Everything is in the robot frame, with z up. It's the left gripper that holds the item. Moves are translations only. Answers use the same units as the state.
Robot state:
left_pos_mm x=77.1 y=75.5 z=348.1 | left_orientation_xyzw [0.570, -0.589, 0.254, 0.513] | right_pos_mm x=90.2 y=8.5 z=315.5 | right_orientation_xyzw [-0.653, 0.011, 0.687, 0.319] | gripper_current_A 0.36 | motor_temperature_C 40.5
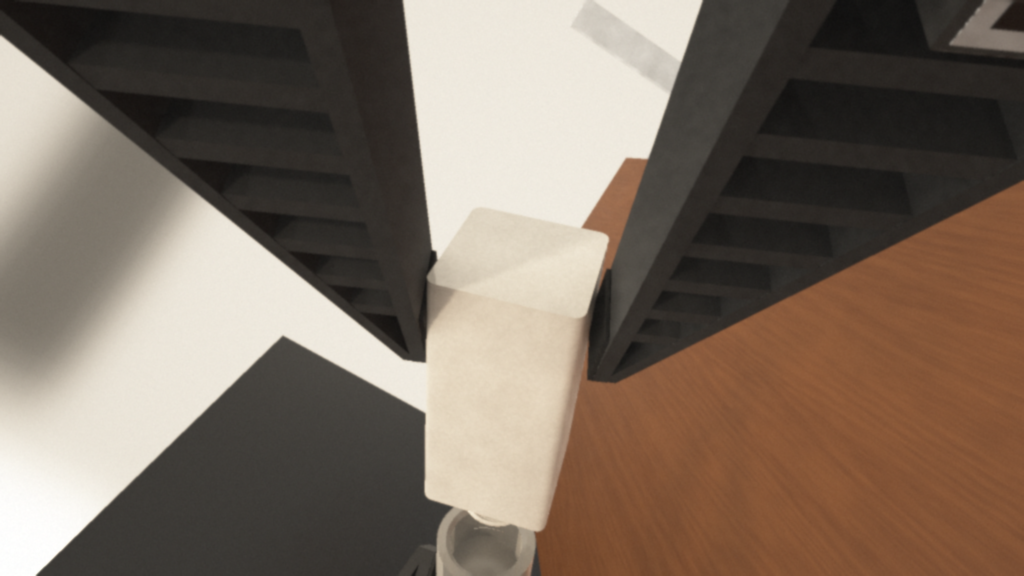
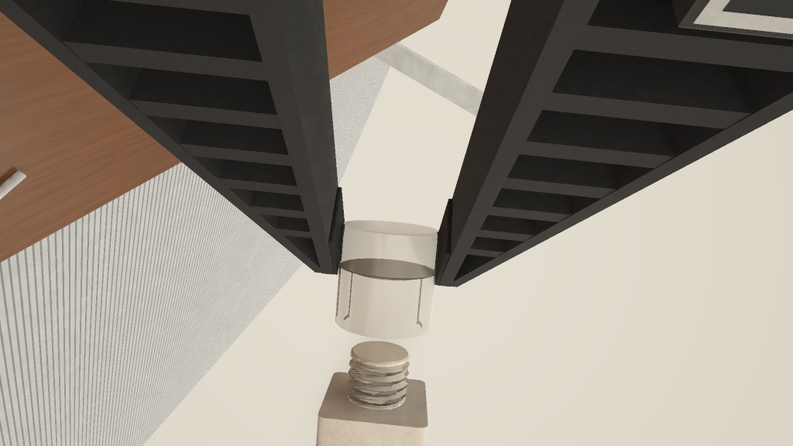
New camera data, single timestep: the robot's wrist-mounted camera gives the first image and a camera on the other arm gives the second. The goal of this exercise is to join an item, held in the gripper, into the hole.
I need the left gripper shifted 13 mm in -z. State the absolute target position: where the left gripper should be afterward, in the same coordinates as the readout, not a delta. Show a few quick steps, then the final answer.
Now at x=77.1 y=75.5 z=348.1
Move by x=0.0 y=0.0 z=-13.0
x: 77.1 + 0.0 = 77.1
y: 75.5 + 0.0 = 75.5
z: 348.1 - 13.0 = 335.1
Answer: x=77.1 y=75.5 z=335.1
